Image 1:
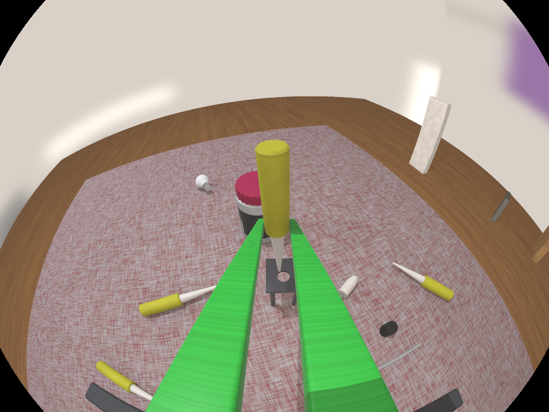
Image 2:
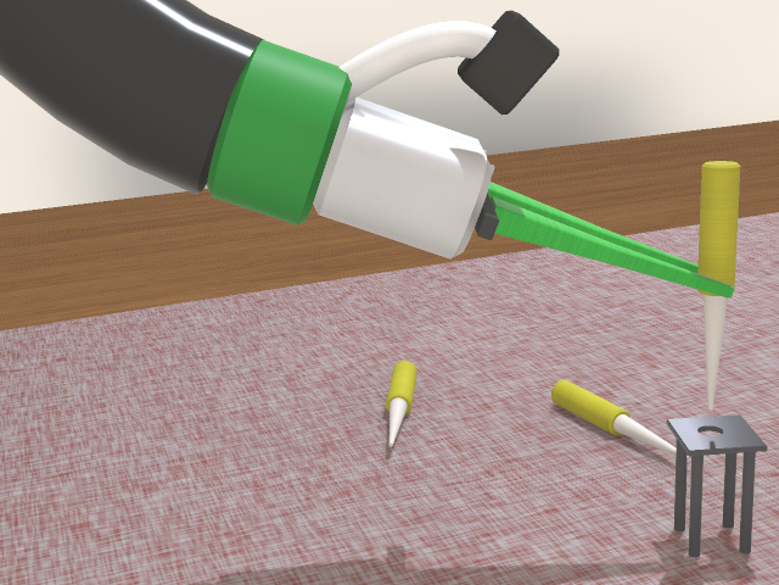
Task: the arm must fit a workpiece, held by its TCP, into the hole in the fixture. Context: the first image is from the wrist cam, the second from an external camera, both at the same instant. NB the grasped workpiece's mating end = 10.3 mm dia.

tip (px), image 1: (279, 270)
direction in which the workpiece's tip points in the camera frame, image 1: [0.05, 0.74, 0.67]
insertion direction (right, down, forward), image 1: [0.01, 0.73, 0.69]
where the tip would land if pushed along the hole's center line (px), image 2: (709, 427)
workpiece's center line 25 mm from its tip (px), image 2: (712, 354)
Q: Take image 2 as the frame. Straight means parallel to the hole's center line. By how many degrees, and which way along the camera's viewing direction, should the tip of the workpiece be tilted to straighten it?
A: 3° away from the camera
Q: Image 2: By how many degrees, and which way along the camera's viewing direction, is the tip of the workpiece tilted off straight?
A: 3° toward the camera
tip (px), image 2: (710, 409)
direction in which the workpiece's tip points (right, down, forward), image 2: [0.03, 0.97, 0.25]
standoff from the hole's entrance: 8.7 mm
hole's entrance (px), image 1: (283, 276)
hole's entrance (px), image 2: (710, 430)
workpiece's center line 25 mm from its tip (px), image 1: (278, 254)
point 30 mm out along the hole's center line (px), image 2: (712, 366)
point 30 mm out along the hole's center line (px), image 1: (284, 258)
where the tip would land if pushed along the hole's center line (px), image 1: (279, 275)
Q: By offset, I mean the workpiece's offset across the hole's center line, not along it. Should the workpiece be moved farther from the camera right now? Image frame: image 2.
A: No
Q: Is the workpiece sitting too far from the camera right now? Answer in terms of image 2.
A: Yes
